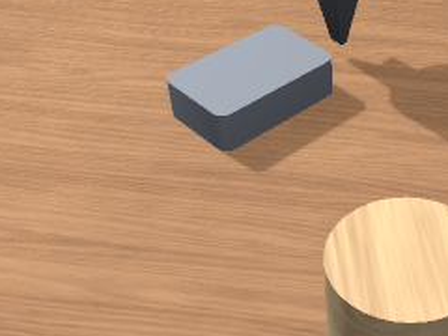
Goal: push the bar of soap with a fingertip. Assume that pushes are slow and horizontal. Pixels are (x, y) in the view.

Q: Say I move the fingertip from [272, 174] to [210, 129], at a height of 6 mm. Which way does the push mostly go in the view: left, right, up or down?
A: left

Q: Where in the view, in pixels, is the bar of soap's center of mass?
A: [252, 84]

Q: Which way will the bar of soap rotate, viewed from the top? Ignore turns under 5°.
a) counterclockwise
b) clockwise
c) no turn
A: b
